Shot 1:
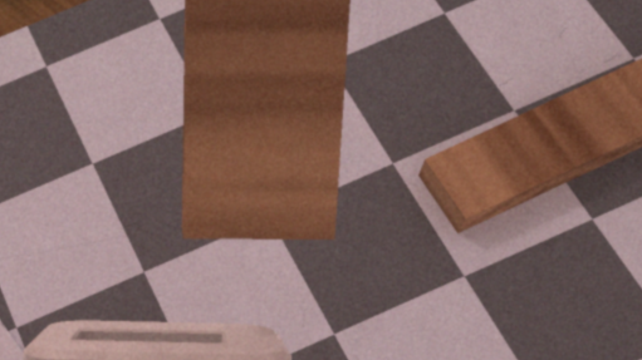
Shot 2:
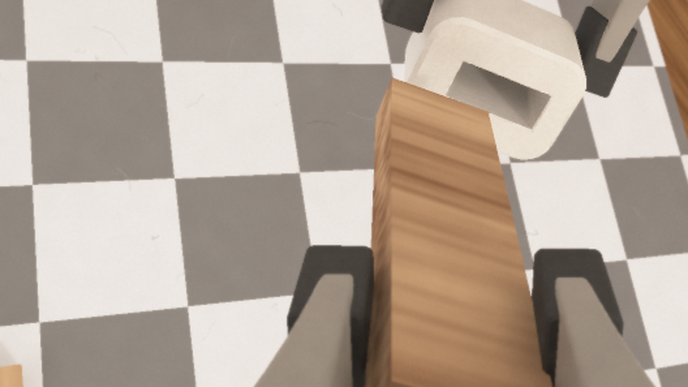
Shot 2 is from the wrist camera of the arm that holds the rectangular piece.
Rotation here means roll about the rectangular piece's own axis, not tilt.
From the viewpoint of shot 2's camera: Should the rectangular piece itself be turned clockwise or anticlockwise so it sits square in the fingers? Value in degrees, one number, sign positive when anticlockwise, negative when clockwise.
21.8

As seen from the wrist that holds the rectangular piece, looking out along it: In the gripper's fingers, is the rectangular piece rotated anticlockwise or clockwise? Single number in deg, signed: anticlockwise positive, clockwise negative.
-21.8

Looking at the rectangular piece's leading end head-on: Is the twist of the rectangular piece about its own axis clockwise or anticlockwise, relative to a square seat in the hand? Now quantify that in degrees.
anticlockwise, 21.8°

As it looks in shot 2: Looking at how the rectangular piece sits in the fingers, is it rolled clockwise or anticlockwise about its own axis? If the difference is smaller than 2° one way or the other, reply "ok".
clockwise
